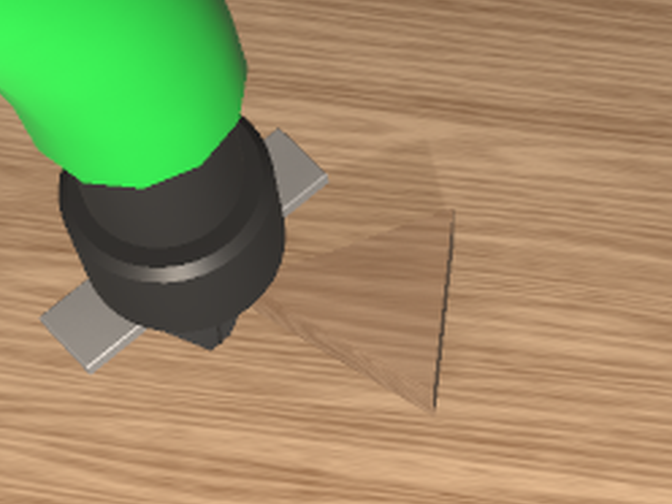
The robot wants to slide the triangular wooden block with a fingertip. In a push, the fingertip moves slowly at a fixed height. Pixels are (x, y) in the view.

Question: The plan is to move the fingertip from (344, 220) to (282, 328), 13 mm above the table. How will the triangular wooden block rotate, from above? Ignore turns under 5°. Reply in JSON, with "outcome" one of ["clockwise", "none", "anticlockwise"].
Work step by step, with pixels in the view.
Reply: In the view, it goes mostly down.
The center of mass is at (379, 306).
The push's line passes left of the center of mass.
Pushing down, left of the center of mass, turns it counterclockwise.
Answer: {"outcome": "anticlockwise"}
